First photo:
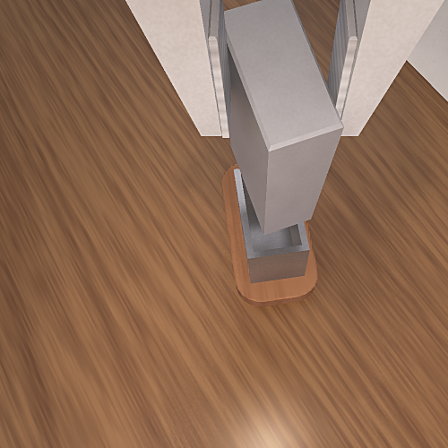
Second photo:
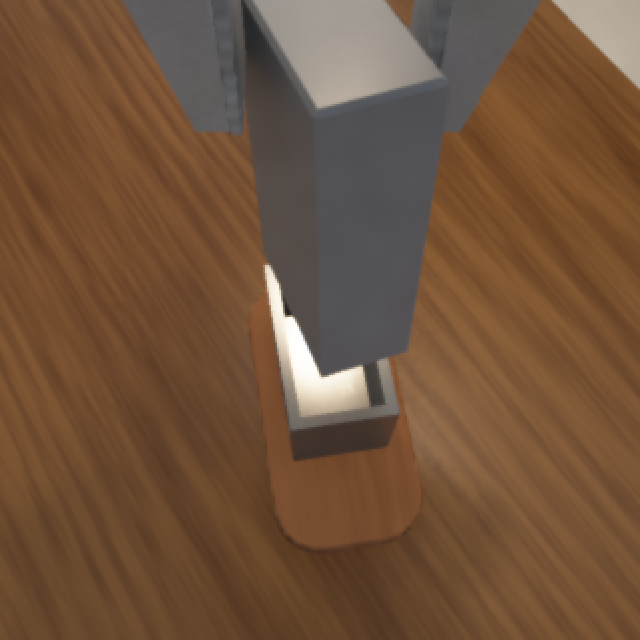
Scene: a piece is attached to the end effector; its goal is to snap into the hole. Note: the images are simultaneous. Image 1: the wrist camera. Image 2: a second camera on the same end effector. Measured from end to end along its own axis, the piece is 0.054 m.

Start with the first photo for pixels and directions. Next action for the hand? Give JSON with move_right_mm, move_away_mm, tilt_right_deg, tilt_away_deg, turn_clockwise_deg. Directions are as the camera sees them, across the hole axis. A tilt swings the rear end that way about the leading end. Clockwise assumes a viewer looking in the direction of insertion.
{"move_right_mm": 0.0, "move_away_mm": 0.1, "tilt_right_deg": -2, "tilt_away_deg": 11, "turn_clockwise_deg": 11}
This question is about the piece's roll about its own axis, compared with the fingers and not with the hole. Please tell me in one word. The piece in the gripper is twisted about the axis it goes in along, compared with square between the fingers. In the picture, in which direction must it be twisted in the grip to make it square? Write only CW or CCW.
CW
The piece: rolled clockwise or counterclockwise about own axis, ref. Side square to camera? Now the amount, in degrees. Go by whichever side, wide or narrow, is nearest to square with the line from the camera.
Counterclockwise, 24 degrees
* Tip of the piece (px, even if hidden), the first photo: (270, 183)
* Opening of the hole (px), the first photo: (270, 208)
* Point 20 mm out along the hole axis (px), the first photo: (270, 174)
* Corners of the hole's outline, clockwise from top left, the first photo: (240, 173), (285, 167), (301, 244), (253, 251)
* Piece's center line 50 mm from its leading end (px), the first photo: (278, 81)
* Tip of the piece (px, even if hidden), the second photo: (331, 301)
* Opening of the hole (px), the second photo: (329, 336)
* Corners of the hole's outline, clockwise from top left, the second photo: (276, 273), (356, 262), (385, 404), (300, 417)
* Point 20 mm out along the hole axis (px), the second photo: (332, 289)
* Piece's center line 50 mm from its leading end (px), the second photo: (331, 52)
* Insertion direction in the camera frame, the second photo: [0.00, 0.31, 0.95]
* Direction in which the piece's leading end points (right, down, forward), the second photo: [0.03, 0.48, 0.87]
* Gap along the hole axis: 15.0 mm
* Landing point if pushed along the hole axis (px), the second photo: (329, 336)
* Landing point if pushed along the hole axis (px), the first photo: (270, 208)
